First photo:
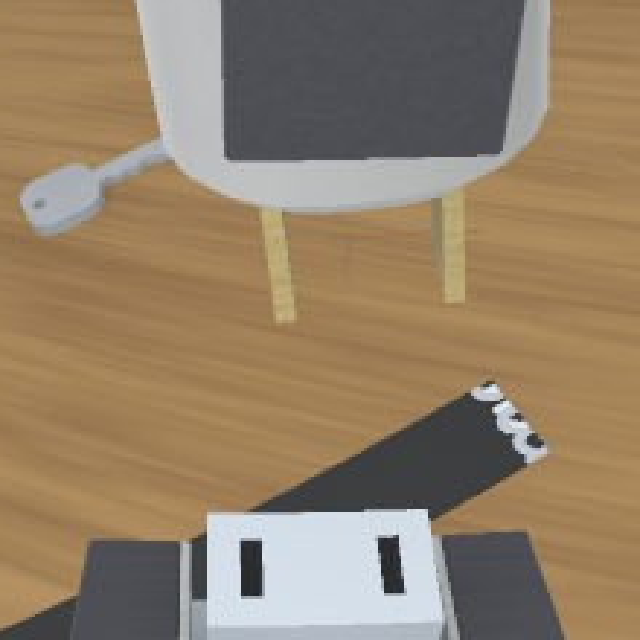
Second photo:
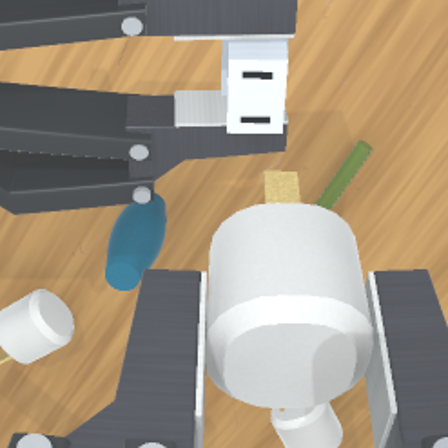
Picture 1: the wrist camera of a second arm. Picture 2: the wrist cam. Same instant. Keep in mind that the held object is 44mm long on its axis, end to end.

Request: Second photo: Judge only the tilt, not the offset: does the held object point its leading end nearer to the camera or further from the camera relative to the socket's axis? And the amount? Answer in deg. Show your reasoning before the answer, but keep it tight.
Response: If it were straight, the held object would be seen about 45° from end-on
It's seen about 37° from end-on
Its rear end leans 45 - 37 = 8° nearer to the camera, so its leading end points further from the camera
So: further, 8 degrees
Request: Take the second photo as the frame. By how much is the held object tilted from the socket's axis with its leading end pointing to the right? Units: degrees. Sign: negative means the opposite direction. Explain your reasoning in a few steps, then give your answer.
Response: Leading end at (278, 199)
30 mm back along its center line: (285, 305)
If it were straight, that would be at (286, 321)
The difference has a component of 0.4 px to the left
At about 6.04 px/mm, that's 0.4 / 6.04 = 0.1 mm
Its rear end leans asin(0.1 / 30) = 0° that way
So: 0
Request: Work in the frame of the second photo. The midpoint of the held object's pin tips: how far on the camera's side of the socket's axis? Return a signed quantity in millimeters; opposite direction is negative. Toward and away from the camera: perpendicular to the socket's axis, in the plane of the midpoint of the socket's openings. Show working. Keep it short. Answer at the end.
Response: The second photo: leading end at (278, 199), socket at (256, 98)
The first photo: leading end at (366, 287), socket at (321, 567)
Let g be the gap along the axis, d the offset away from the second photo's camera, and s the offset to the right in the second photo
s ≈ 3.4 mm
In the second photo it looks 20.3 mm out along the axis: 0.6 g + 0.8 d - 0.01 s = 20.3
In the first photo it looks 1.2 mm across the axis (right is positive): 0.97 d - 0.24 s = 1.2
Solving: g = 31.1 mm, d = 2.1 mm
So: -2.1
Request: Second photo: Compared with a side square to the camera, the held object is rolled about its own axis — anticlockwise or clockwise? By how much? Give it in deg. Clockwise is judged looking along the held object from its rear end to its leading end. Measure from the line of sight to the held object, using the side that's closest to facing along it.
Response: clockwise, 6 degrees
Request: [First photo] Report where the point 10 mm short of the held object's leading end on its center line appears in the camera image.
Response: (358, 184)
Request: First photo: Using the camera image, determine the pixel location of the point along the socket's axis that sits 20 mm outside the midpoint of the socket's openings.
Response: (338, 420)
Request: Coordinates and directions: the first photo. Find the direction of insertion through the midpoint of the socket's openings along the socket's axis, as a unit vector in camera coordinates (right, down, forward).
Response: [0.00, 0.85, 0.52]
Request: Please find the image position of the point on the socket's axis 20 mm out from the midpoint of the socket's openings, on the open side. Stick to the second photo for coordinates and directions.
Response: (258, 156)
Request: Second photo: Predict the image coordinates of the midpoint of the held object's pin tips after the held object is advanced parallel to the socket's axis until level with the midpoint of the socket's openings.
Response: (272, 104)
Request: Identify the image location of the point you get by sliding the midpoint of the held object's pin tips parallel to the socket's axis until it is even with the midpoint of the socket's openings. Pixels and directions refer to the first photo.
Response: (338, 535)
